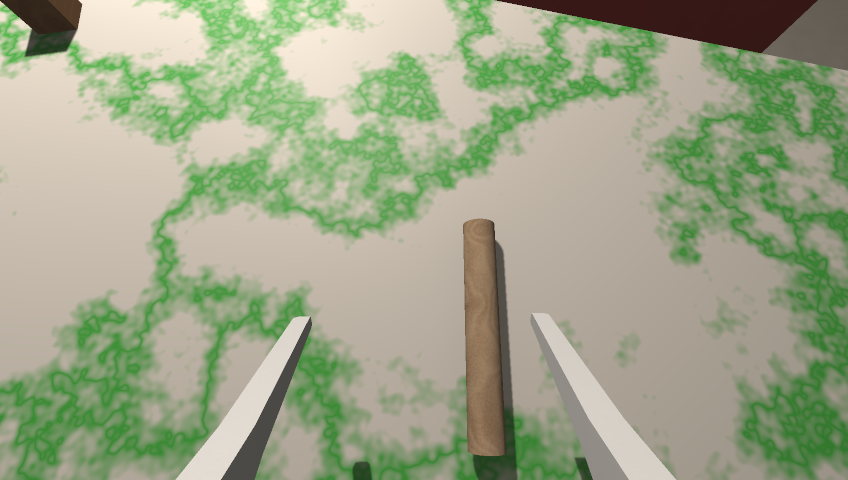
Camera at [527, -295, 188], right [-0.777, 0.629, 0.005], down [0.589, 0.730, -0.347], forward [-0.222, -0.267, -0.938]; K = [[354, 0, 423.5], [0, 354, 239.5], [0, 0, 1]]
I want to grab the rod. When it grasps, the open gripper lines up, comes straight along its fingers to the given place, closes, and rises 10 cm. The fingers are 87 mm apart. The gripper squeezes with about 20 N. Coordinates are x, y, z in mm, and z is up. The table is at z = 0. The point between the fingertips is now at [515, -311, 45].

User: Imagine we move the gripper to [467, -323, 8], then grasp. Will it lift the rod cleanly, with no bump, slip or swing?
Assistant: Yes.

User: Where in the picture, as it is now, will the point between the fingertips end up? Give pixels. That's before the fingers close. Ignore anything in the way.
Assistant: [476, 252]
